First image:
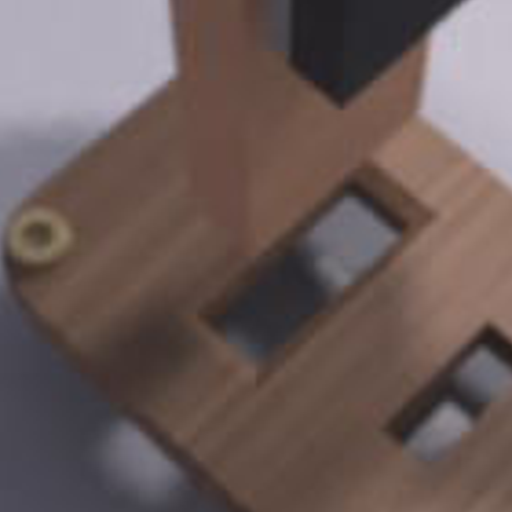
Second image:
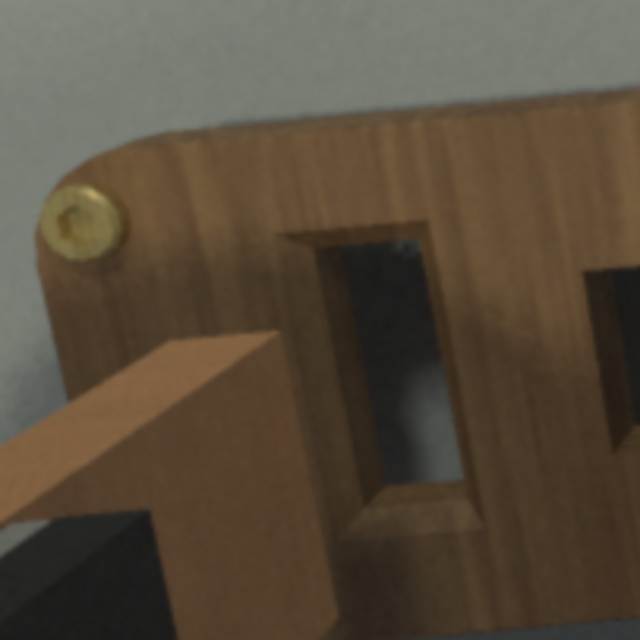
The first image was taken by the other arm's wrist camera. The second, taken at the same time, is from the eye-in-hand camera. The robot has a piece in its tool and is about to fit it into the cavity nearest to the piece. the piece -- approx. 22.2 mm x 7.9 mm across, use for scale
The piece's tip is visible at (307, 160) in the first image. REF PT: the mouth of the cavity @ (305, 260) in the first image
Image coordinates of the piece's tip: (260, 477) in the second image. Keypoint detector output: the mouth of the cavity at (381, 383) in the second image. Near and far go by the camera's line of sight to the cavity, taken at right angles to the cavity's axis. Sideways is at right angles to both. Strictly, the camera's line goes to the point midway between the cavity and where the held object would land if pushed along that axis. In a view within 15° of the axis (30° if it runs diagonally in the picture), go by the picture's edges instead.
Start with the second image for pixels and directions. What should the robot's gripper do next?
It's lined up and straight, so slide it straight in.
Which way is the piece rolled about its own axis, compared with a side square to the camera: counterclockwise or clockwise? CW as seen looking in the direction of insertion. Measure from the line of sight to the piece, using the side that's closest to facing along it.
Clockwise
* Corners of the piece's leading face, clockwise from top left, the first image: (201, 208), (359, 72), (409, 113), (252, 253)
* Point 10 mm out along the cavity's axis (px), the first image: (306, 213)
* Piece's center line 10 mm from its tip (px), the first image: (309, 101)
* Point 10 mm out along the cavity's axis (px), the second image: (325, 429)
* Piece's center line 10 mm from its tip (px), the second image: (187, 537)
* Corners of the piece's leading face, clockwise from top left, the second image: (187, 346), (277, 337), (331, 605), (243, 613)
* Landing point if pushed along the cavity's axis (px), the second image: (377, 381)
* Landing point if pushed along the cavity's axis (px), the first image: (305, 257)
